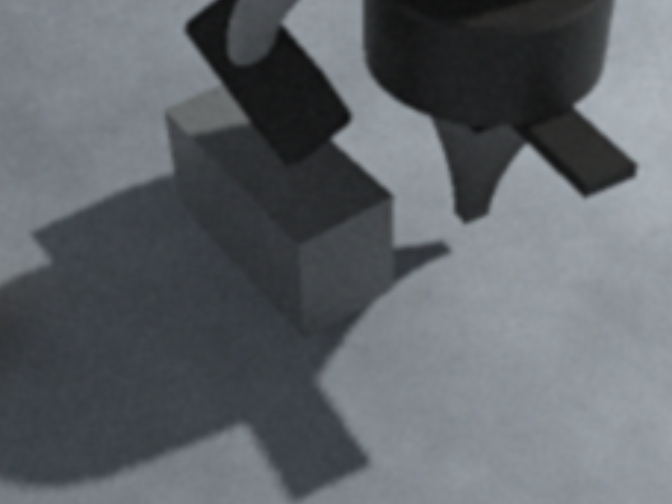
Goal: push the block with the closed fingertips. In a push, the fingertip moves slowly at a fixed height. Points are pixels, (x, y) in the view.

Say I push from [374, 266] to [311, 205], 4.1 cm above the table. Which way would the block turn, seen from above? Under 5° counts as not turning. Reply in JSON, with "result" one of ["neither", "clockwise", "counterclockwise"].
{"result": "neither"}
